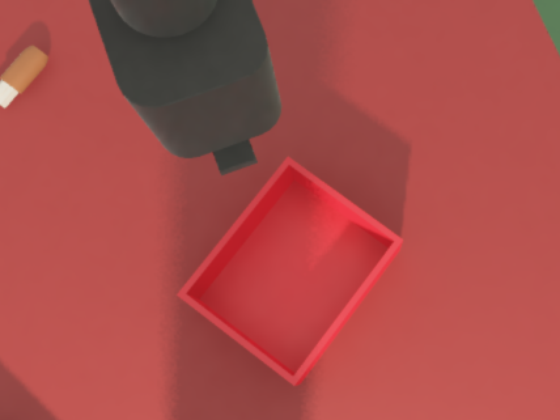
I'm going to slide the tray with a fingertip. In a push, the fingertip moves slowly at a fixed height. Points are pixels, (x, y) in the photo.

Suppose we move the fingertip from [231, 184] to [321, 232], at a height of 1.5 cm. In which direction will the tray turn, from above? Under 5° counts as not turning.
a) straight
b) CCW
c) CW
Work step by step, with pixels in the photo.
In the photo, it goes mostly right.
The center of mass is at [294, 272].
The push's line passes above the center of mass.
Pushing right, above the center of mass, turns it clockwise.
Answer: c
